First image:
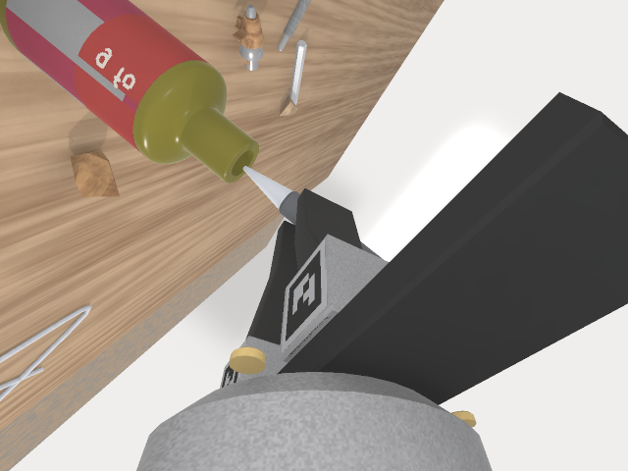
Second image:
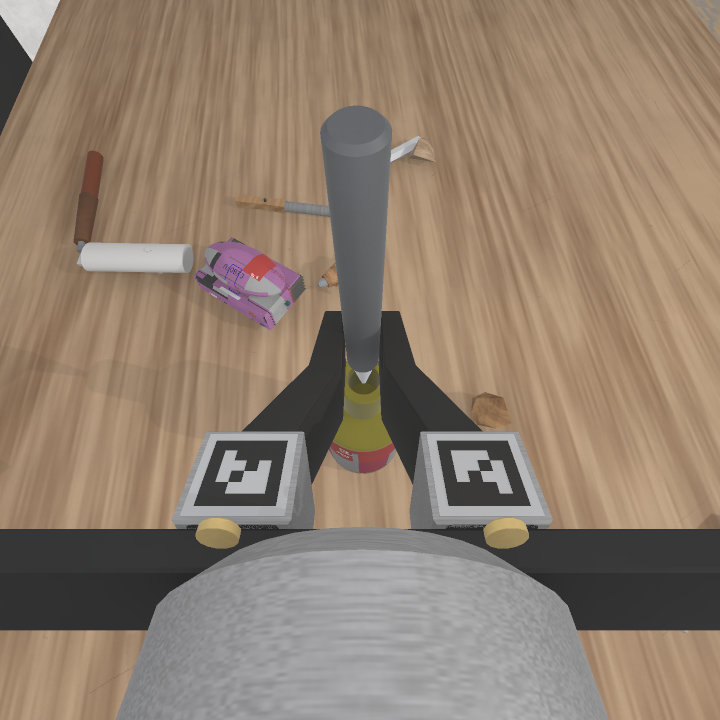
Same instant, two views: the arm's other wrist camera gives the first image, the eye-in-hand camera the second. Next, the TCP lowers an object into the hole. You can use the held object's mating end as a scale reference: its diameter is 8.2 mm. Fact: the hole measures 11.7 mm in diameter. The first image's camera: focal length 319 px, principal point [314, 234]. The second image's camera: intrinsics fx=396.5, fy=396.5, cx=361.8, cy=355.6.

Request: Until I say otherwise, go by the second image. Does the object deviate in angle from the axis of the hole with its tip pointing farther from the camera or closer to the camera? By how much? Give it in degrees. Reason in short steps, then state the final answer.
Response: If it were straight, the object would be seen about 21° from end-on
It's seen about 21° from end-on
Its rear end leans 21 - 21 = 0°
Final answer: 0 degrees
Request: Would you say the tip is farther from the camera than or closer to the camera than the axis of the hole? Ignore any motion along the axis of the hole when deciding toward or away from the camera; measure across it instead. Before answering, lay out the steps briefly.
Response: The second image: tip at [363, 381], hole at [363, 379]
The first image: tip at [244, 167], hole at [242, 163]
Let g be the gap along the axis, d the offset away from the second image's camera, and s the offset to the right in the second image
s ≈ 0.0 mm
In the second image it looks -0.8 mm out along the axis: 0.36 g + 0.93 d = -0.8
In the first image it looks 1.3 mm out along the axis: 0.93 g + 0.31 d + 0.18 s = 1.3
Solving: g = 1.9 mm, d = -1.6 mm
Final answer: Closer
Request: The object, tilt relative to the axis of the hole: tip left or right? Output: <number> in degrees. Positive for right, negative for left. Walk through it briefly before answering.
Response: Tip at [363, 381]
50 mm back along its center line: [361, 306]
If it were straight, that would be at [364, 305]
The difference has a component of 2.9 px left
At about 4.23 px/mm, that's 2.9 / 4.23 = 0.7 mm
Its rear end leans asin(0.7 / 50) = 1° that way, so its tip points right
Final answer: 1
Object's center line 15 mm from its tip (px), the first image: [277, 193]
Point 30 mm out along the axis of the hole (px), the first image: [307, 215]
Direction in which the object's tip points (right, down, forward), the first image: [-0.78, -0.62, 0.08]
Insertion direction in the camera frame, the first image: [-0.78, -0.63, 0.06]
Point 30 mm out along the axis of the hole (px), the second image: [363, 341]
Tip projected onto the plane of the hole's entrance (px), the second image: [363, 383]
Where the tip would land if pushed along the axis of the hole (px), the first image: [240, 164]
